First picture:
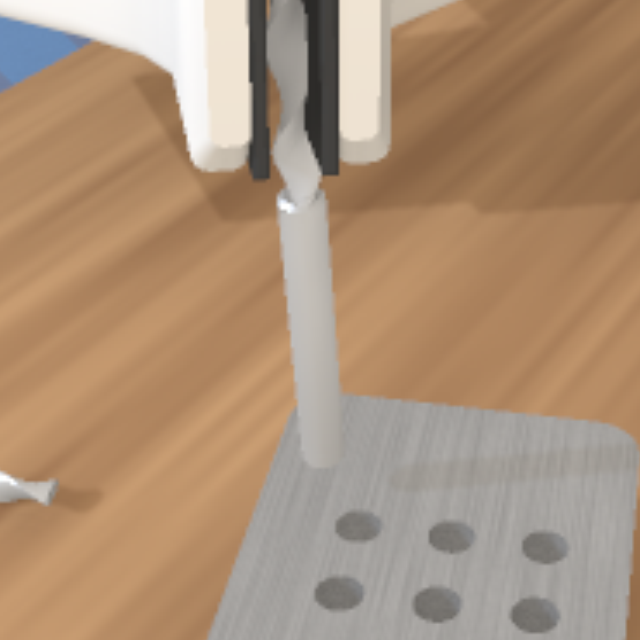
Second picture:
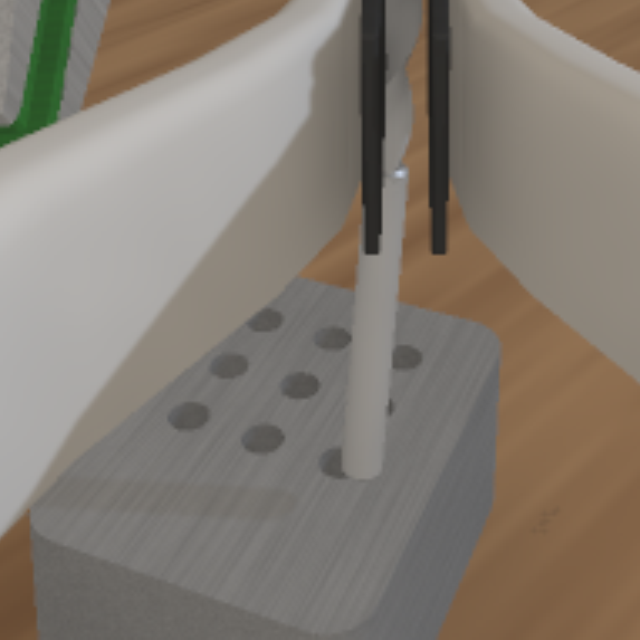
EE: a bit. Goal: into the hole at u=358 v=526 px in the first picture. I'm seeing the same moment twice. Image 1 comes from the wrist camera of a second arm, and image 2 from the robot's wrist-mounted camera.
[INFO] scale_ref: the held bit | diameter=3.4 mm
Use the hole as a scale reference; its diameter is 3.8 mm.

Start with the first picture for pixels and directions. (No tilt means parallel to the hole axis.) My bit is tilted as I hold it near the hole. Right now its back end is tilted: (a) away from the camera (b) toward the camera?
b
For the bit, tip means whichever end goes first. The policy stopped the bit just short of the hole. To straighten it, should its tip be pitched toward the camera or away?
Its tip should be pitched toward the camera.
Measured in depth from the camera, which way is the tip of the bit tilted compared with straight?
Away from the camera
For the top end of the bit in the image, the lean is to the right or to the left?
left
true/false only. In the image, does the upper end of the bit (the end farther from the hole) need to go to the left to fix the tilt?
false
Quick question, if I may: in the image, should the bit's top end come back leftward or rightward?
It should come back 3° rightward.
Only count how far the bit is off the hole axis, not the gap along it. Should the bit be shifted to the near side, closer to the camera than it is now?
Yes
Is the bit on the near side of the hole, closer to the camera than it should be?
No
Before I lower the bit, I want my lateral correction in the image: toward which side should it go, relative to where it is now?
The right.
